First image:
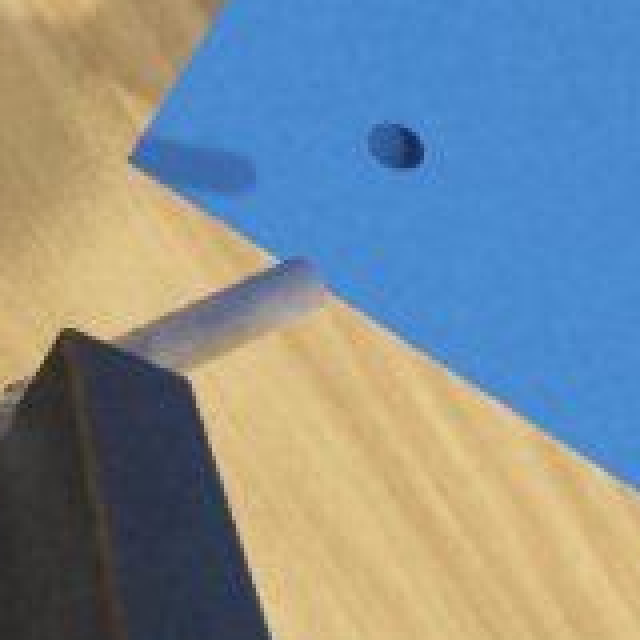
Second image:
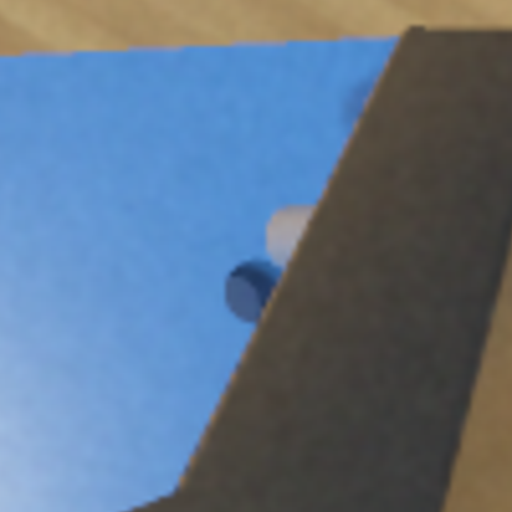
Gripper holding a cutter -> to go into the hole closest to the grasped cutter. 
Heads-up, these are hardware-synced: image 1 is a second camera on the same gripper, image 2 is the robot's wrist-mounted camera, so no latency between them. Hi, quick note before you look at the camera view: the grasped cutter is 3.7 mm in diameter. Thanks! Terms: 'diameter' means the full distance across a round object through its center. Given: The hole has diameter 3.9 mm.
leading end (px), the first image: (306, 283)
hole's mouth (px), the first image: (395, 146)
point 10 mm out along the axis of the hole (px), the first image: (341, 242)
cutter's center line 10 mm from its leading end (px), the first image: (198, 333)
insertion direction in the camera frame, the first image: [0.48, -0.57, 0.67]
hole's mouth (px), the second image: (256, 291)
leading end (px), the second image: (289, 238)
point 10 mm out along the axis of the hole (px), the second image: (278, 279)
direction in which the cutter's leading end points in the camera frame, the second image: [-0.66, 0.05, 0.75]
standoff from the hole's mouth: 12.5 mm
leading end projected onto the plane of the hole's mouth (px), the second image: (261, 255)
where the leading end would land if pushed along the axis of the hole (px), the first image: (375, 162)
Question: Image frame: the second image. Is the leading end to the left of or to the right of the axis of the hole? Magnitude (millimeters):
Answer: right, 0.2 mm
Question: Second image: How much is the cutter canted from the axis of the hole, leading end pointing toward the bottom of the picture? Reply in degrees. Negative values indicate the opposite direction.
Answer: -2
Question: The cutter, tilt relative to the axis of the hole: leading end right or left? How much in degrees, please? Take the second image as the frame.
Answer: left, 25°
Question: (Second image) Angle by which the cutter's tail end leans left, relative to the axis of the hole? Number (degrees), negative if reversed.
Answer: -25
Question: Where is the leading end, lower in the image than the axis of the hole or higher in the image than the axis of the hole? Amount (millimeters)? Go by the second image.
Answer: higher, 2.2 mm
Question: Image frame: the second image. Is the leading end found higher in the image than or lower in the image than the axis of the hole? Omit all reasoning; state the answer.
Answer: higher
